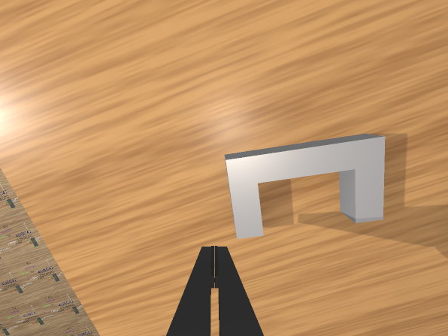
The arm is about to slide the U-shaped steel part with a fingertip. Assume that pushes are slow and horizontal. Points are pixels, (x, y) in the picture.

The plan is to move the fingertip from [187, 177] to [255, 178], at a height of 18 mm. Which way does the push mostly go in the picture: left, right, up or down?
right

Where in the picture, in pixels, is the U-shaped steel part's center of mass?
[300, 176]

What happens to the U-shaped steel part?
It slides along with almost no turn.
